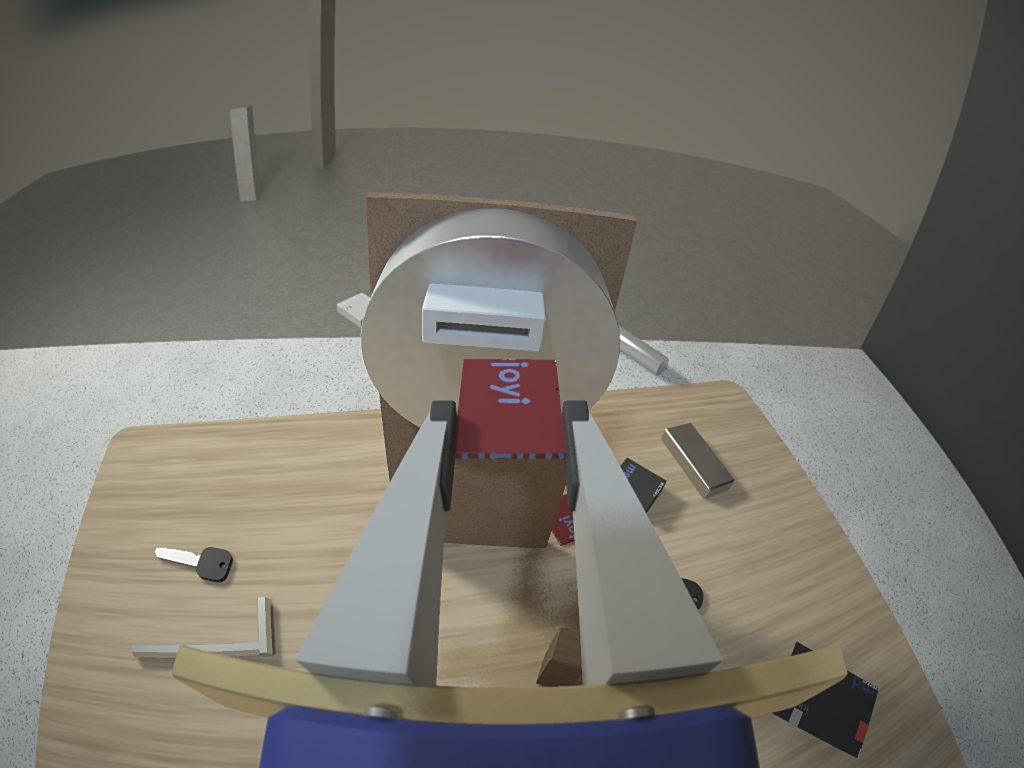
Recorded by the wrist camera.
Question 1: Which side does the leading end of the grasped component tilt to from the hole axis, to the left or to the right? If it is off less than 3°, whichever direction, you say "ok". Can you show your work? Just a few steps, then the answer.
Leading end at [509, 361]
30 mm back along its center line: [509, 449]
If it were straight, that would be at [509, 448]
The difference has a component of 0.4 px to the left
At about 4.62 px/mm, that's 0.4 / 4.62 = 0.1 mm
Its rear end leans asin(0.1 / 30) = 0° that way
Answer: ok
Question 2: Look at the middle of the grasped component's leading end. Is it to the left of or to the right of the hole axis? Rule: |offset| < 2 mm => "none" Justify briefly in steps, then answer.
Leading end at [509, 361], hole at [482, 330]
Gap along the axis ≈ 10.2 mm
Pushed straight in, it lands at [509, 339]
Its miss has a component of 27.5 px to the right
Scale that way ≈ 3.63 px/mm
Offset = 27.5 / 3.63 = 7.6 mm
Answer: right
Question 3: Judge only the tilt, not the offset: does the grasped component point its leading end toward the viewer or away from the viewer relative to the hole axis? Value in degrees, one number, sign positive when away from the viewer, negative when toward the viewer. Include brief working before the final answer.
If it were straight, the grasped component would be seen about 38° from end-on
It's seen about 39° from end-on
Its rear end leans 39 - 38 = 1° away from the viewer, so its leading end points toward the viewer
Answer: -1
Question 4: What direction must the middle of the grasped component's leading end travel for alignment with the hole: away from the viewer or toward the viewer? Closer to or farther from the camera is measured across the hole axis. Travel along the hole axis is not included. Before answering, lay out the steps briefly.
Leading end at [509, 361], hole at [482, 330]
Gap along the axis ≈ 10.2 mm
Pushed straight in, it lands at [509, 339]
Its miss has a component of 7.1 px away from the viewer
Scale that way ≈ 2.96 px/mm
Offset = 7.1 / 2.96 = 2.4 mm
Answer: toward
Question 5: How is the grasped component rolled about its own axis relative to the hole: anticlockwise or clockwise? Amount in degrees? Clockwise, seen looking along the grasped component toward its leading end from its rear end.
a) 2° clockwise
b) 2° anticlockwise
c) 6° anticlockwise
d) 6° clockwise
c
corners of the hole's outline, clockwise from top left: [435, 321], [530, 328], [528, 340], [435, 333]
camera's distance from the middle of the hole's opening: 13.6 cm
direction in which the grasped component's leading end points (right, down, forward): [0.00, -0.66, 0.75]
